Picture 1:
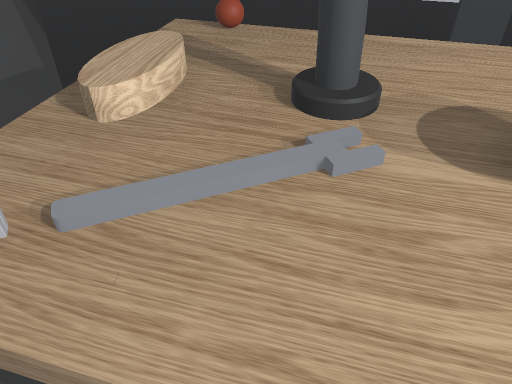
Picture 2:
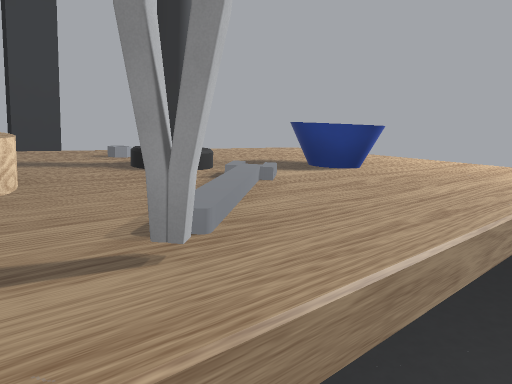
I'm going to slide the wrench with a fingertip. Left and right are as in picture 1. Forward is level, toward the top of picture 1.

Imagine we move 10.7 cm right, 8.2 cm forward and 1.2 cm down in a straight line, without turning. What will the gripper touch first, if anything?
The wrench
